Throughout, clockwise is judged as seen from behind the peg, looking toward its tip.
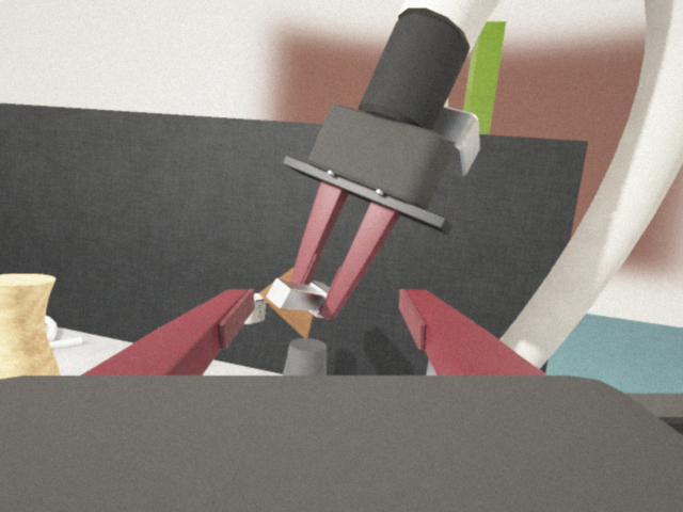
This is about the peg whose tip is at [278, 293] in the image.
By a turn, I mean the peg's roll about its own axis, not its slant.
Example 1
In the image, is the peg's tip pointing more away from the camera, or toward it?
Toward
